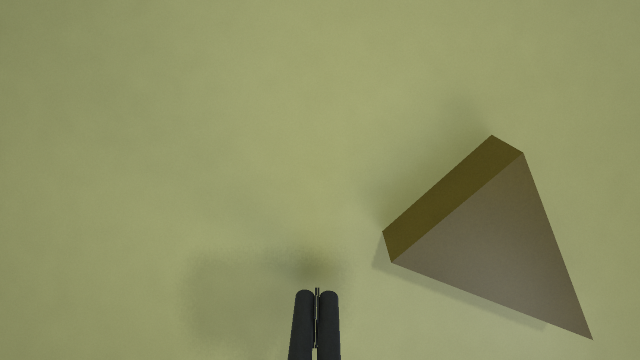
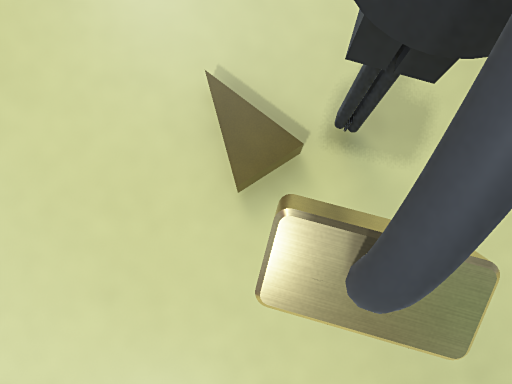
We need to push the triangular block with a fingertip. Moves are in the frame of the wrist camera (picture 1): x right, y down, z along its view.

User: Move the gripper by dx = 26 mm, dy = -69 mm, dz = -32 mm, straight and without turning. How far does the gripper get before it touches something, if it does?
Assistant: All the way

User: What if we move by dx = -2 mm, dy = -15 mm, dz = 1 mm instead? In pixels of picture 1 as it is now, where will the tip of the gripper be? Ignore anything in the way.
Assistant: (311, 259)

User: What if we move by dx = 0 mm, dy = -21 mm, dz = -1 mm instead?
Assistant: (317, 247)
